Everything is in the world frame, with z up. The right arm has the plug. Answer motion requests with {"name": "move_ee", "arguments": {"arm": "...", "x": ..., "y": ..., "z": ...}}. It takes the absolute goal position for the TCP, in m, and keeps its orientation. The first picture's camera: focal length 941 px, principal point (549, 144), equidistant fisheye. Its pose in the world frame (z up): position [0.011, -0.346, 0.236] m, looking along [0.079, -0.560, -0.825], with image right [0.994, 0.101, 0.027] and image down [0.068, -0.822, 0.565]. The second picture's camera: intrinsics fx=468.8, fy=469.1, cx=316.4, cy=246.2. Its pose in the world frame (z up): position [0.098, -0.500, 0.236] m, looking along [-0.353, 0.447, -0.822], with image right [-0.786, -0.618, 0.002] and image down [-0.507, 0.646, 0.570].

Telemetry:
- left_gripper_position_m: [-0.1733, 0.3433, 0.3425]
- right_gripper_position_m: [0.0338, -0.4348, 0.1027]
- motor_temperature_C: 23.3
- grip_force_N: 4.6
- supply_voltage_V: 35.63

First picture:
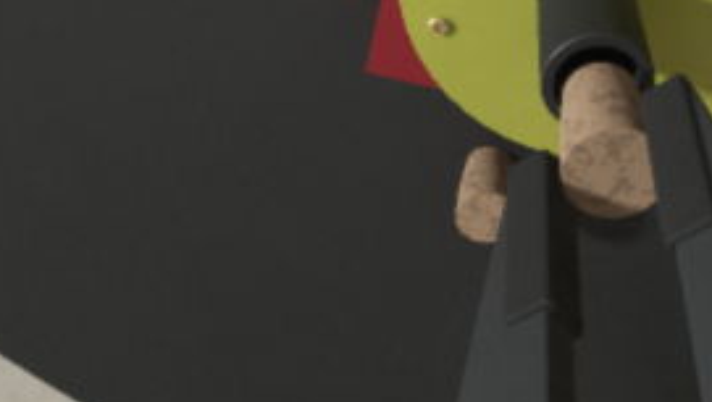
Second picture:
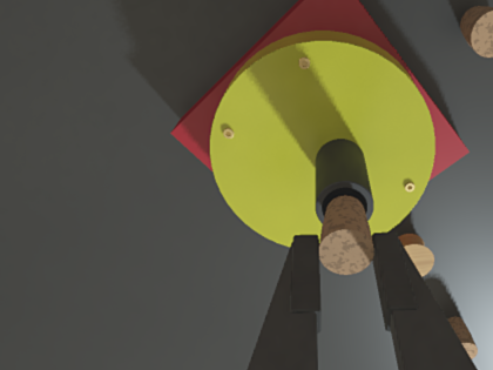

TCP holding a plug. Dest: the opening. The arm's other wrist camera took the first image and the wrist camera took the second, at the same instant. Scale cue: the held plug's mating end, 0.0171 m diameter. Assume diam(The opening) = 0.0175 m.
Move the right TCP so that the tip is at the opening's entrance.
{"name": "move_ee", "arguments": {"arm": "right", "x": 0.0338, "y": -0.4347, "z": 0.0993}}

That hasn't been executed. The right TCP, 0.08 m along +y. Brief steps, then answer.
Now at [0.0338, -0.4348, 0.1027]
Move by [0.0000, 0.0800, 0.0000]
x: 0.0338 + 0.0000 = 0.0338
y: -0.4348 + 0.0800 = -0.3548
z: 0.1027 + 0.0000 = 0.1027
=> {"name": "move_ee", "arguments": {"arm": "right", "x": 0.0338, "y": -0.3548, "z": 0.1027}}
